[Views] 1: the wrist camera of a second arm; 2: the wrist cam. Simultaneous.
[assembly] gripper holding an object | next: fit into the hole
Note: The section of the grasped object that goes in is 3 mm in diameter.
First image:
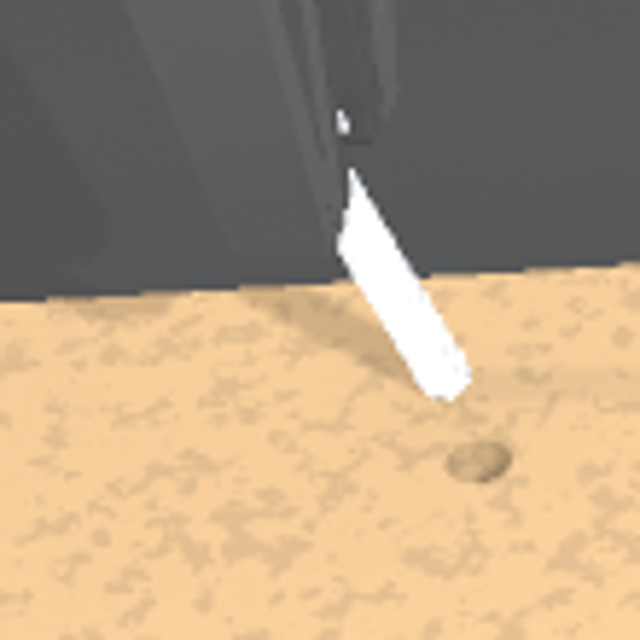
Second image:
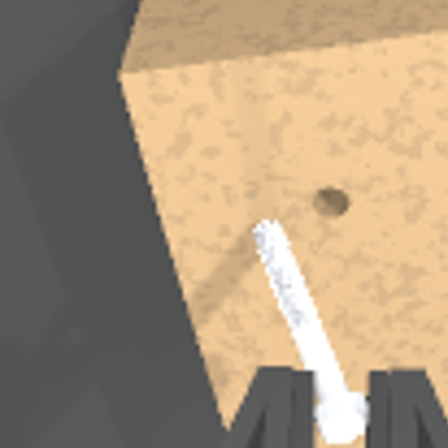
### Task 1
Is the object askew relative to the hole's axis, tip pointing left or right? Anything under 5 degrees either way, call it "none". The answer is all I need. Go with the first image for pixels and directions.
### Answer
Right
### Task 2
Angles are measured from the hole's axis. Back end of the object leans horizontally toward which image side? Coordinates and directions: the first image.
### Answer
Left
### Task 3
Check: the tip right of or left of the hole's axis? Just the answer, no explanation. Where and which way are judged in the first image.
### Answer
Left
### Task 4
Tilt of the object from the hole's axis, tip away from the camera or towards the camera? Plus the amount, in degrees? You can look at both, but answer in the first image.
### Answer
Away, 16 degrees
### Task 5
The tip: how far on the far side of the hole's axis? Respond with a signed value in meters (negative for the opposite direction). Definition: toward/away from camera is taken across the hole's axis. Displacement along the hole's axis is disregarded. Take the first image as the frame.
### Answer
0.007
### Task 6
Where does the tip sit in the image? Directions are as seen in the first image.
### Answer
(447, 379)
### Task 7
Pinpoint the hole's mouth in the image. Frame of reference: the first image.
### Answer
(478, 462)
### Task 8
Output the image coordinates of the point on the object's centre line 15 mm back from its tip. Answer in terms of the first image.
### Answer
(358, 233)
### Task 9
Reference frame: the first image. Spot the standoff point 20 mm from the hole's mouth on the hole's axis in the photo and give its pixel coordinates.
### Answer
(431, 176)
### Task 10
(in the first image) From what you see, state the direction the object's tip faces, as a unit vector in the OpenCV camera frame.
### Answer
[0.18, 0.50, 0.85]
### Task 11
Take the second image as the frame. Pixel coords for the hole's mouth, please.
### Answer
(330, 203)
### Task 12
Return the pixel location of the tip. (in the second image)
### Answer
(266, 230)
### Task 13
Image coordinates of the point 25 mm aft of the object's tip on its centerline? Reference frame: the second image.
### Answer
(342, 416)
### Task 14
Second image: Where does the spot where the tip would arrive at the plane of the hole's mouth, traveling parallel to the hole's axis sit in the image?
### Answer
(267, 226)
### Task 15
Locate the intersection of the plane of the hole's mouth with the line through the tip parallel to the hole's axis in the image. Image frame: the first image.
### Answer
(448, 387)
